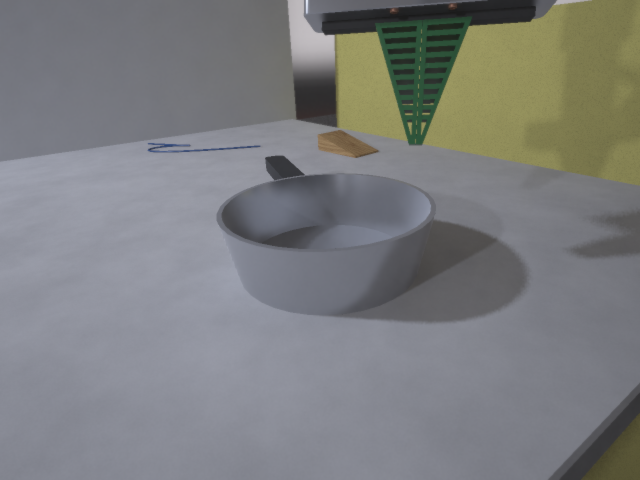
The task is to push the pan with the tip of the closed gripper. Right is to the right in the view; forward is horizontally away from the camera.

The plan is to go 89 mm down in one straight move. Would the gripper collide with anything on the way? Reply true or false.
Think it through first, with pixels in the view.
Path of the gripper's tip: [415, 144] to [409, 262]
Height above the table: 90 mm to 1 mm
After 54 mm, a finger hits the pan at [425, 197].
Answer: true
